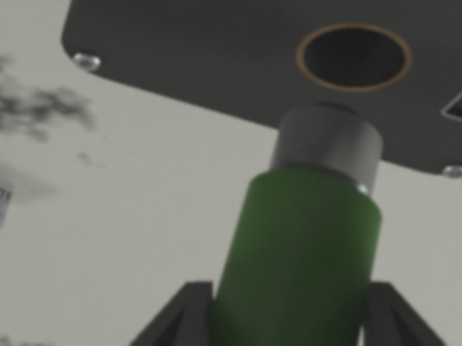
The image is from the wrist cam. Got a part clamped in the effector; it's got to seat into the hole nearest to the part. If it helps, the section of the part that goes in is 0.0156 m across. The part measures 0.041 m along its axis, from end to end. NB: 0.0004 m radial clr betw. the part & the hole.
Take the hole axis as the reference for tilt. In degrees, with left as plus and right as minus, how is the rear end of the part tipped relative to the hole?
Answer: +10°
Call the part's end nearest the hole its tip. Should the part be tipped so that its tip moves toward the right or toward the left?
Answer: Its tip should move toward the left.
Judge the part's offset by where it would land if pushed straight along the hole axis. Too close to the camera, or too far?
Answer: Too far.
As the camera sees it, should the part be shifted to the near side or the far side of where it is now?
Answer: the near side
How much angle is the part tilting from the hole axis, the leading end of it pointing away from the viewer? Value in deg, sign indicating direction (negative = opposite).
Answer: -1
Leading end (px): [334, 122]
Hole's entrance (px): [353, 58]
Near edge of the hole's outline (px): [355, 27]
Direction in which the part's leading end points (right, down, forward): [0.24, -0.73, 0.64]
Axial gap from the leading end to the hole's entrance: 11.2 mm
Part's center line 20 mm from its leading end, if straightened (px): [330, 247]
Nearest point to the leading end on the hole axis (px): [352, 118]
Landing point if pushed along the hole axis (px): [336, 62]
